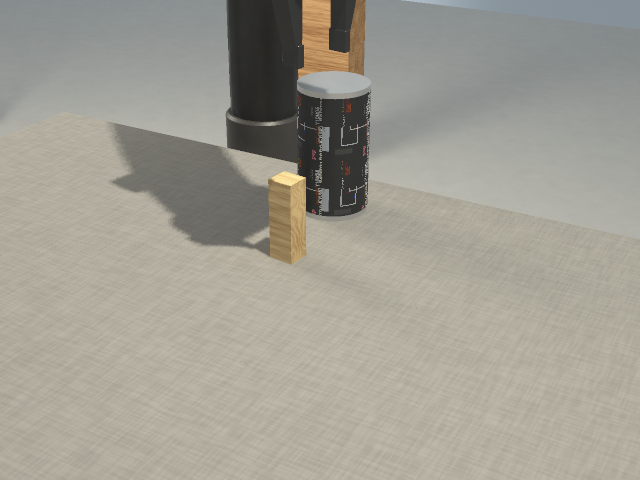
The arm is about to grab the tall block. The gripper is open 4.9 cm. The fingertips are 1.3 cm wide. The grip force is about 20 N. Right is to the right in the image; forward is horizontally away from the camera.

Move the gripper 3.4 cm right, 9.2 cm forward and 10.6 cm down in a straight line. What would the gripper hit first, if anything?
The can
